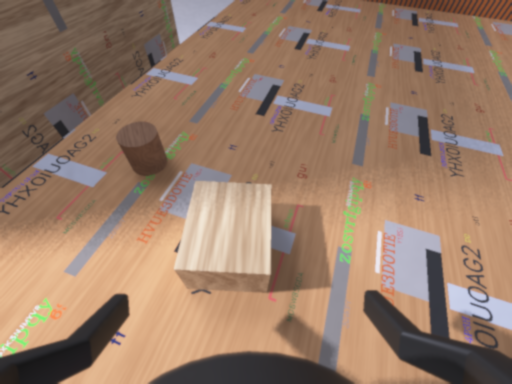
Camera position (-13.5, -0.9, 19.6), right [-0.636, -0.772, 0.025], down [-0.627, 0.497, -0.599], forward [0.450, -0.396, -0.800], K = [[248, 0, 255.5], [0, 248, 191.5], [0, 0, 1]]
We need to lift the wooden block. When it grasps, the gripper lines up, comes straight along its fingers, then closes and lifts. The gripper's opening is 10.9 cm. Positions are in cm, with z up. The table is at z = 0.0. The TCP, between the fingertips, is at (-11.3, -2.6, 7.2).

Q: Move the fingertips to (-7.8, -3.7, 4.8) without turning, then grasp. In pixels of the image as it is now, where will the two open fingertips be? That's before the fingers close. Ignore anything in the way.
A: (138, 256) and (313, 254)

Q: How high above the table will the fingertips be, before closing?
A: 4.8 cm

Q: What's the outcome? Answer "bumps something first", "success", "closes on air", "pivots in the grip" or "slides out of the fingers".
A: closes on air
